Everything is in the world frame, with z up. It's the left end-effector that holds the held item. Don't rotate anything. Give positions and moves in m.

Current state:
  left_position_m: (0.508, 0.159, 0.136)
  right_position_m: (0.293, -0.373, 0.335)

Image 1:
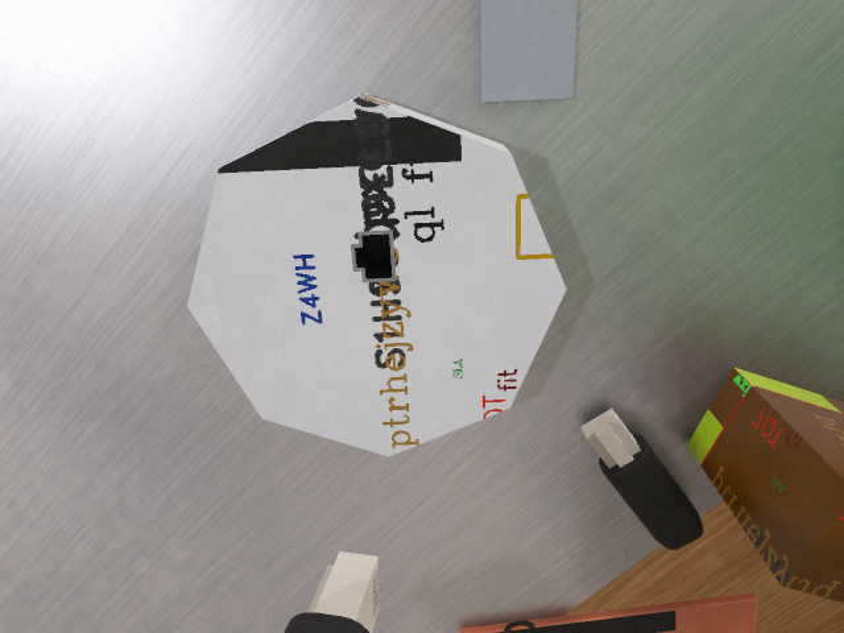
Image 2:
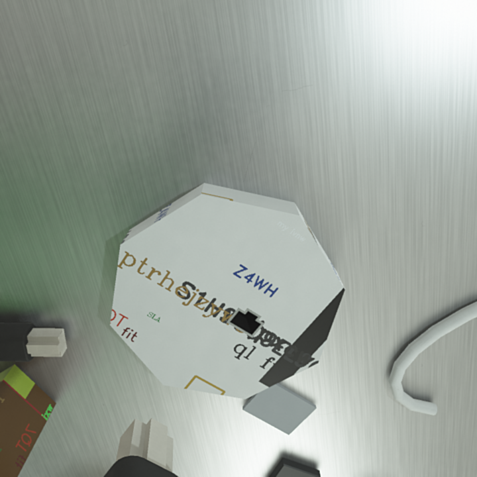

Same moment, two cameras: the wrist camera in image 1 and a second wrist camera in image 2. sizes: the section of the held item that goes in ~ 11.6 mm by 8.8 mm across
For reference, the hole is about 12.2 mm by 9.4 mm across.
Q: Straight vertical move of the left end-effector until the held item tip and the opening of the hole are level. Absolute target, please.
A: (0.508, 0.159, 0.056)
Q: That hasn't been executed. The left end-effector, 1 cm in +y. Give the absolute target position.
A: (0.508, 0.169, 0.136)
